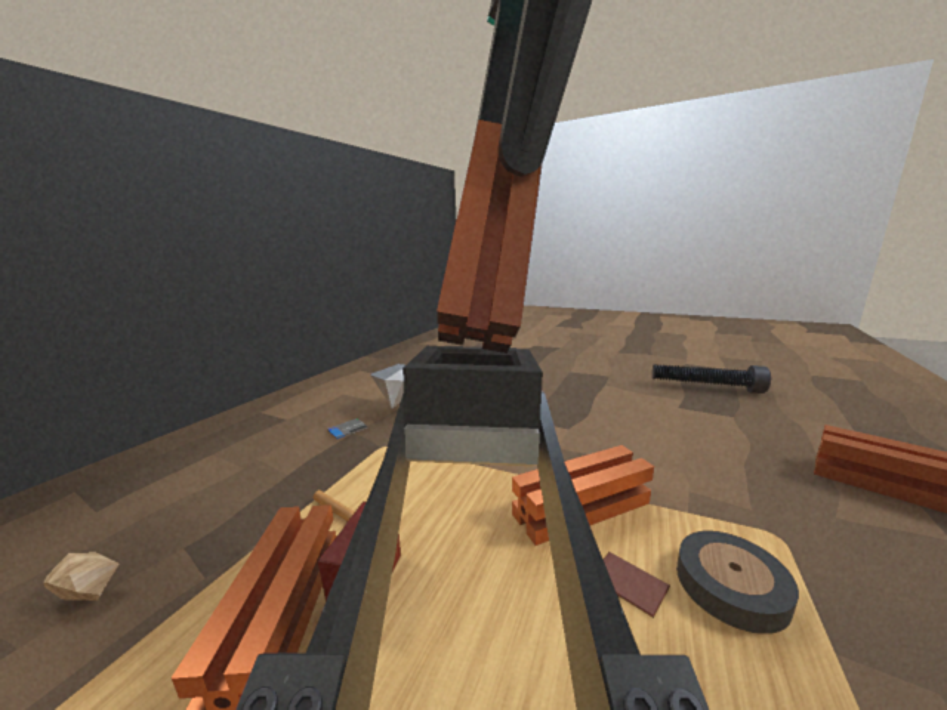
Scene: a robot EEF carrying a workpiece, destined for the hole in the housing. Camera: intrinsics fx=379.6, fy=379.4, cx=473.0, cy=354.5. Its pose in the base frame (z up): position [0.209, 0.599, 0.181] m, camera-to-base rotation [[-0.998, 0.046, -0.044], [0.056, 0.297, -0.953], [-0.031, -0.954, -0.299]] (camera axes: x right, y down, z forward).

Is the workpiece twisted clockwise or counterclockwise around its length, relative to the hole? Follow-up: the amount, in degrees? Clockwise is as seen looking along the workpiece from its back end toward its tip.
4° counterclockwise

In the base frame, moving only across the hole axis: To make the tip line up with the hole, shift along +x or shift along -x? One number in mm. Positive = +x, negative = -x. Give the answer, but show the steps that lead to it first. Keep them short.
Move right ≈ 0.1 mm, along [-1.00, 0.07, -0.05]
Move farther from the camera ≈ 6.1 mm, along [-0.06, -0.99, -0.12]
x: 0.1 × -1.0 + 6.1 × -0.06 = -0.5 mm
Final answer: -0.5

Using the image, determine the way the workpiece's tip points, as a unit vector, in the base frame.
[0.22, 0.58, -0.79]

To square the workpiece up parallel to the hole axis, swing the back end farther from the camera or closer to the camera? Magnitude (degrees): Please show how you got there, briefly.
If it were straight, the workpiece would be seen about 83° from end-on
It's seen about 112° from end-on
Its back end leans 112 - 83 = 29° farther from the camera, so its tip points closer to the camera
Final answer: 29° closer

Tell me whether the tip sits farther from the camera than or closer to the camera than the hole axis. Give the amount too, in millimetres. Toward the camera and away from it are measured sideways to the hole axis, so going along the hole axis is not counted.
Hard to tell from this view: probably between 17.0 mm closer and 3.0 mm closer. A closer look or another angle would help.

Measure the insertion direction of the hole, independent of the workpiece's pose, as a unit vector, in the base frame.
[0.06, 0.12, -0.99]

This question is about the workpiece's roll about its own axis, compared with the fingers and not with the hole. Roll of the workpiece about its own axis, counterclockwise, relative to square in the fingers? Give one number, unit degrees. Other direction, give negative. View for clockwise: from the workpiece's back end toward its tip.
-19
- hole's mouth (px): (475, 356)
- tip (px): (475, 334)
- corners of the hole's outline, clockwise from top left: (441, 348), (511, 350), (516, 365), (431, 362)
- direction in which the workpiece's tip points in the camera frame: [-0.16, 0.93, -0.32]
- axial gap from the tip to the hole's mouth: 9.7 mm
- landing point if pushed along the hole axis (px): (475, 358)
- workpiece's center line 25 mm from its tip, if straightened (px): (477, 268)
